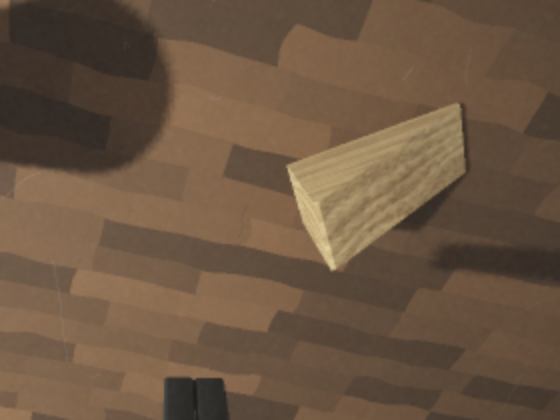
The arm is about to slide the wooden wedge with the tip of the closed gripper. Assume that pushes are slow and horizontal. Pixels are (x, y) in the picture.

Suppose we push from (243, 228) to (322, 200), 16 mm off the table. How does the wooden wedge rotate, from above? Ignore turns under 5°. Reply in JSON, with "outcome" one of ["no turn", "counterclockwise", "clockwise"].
{"outcome": "no turn"}
